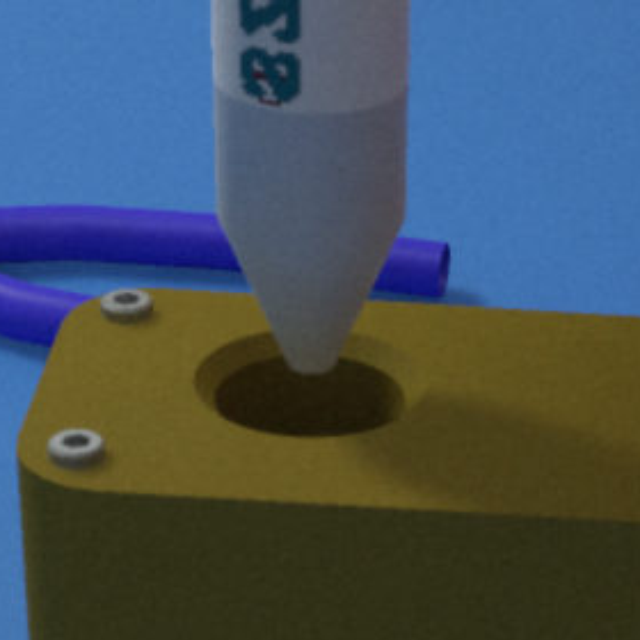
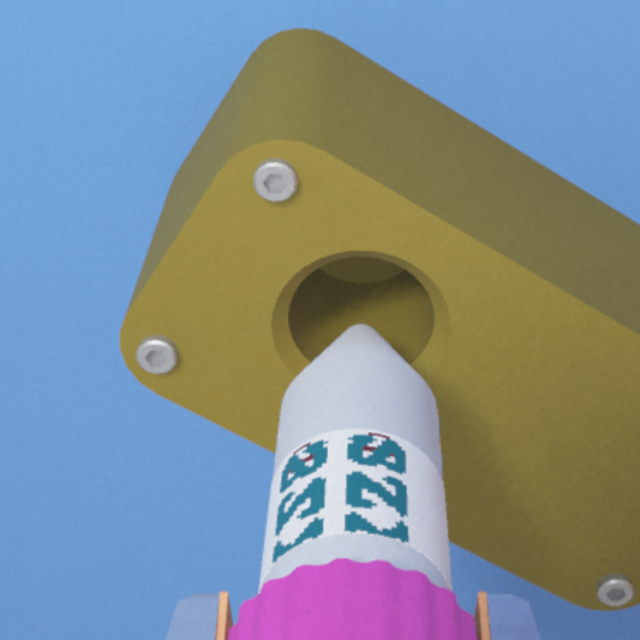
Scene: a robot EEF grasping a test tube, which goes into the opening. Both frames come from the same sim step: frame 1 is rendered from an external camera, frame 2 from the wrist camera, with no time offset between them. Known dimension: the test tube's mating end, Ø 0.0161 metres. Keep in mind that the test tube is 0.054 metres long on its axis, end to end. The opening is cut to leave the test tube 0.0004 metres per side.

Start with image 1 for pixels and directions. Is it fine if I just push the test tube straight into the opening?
Yes. It's lined up and straight, so guide it straight in.
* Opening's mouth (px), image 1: (310, 381)
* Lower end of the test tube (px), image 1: (311, 363)
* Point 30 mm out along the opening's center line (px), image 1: (311, 59)
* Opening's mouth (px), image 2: (361, 328)
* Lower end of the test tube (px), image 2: (360, 339)
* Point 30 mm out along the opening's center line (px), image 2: (357, 508)
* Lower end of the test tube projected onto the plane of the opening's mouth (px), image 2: (360, 330)
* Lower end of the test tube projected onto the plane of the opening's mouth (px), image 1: (311, 382)
